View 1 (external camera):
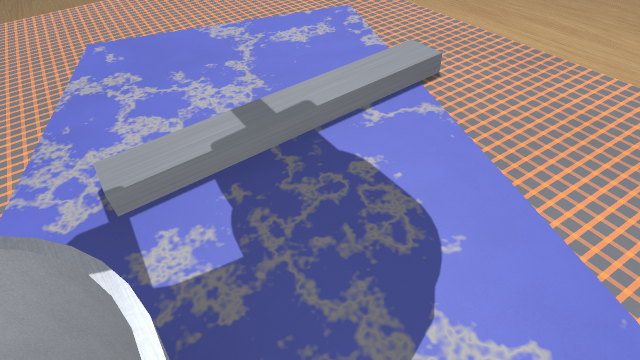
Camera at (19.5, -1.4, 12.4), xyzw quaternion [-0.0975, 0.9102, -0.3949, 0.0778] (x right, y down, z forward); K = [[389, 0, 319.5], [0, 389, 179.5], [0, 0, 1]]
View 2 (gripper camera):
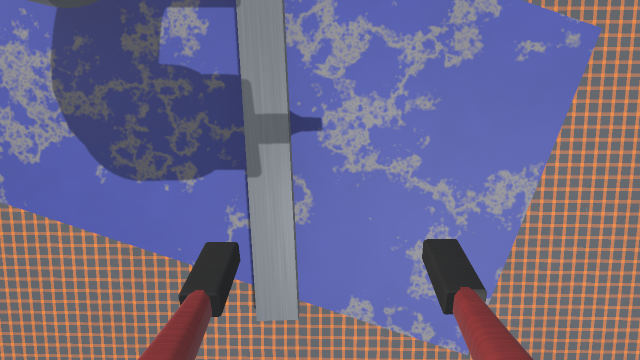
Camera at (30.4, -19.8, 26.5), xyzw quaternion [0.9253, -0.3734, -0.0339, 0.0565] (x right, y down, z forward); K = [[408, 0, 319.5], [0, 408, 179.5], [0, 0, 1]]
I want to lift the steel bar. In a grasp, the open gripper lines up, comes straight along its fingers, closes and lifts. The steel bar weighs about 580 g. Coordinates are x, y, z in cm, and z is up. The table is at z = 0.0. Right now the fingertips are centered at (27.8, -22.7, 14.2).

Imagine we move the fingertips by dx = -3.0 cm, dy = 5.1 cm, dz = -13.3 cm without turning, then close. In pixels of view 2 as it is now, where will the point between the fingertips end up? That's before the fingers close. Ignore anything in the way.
(240, 162)

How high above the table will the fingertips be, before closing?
0.8 cm

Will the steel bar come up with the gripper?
No
